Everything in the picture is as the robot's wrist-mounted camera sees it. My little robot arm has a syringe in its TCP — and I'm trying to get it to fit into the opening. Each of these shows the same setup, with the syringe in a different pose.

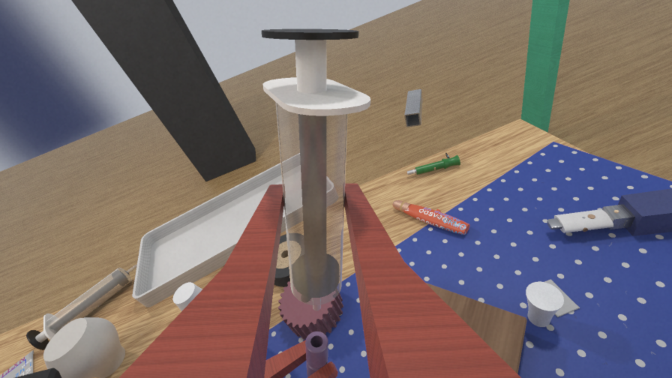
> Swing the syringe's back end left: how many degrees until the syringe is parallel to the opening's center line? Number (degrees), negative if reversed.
0
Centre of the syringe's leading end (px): x=316, y=307
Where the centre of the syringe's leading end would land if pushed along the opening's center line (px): x=317, y=340
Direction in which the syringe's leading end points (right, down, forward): [-0.01, 0.87, 0.48]

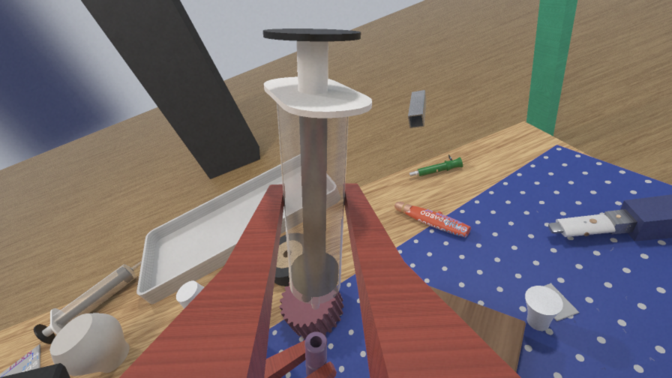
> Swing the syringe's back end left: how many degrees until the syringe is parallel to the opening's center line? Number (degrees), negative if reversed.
0
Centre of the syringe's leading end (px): x=315, y=306
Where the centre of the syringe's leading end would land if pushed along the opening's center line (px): x=316, y=341
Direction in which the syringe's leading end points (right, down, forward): [-0.02, 0.87, 0.50]
